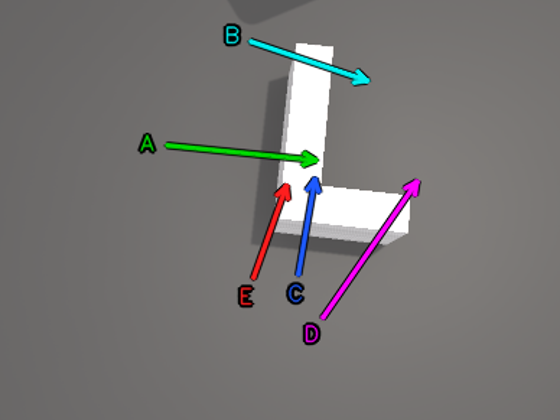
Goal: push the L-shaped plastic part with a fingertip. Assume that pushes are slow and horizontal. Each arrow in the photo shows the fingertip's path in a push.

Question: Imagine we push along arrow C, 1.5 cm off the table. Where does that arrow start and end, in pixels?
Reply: From [298, 274] to [315, 179]

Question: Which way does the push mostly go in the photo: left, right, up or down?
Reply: up

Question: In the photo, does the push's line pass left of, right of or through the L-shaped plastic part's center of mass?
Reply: Through it

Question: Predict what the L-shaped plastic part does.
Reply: It slides along with almost no turn.
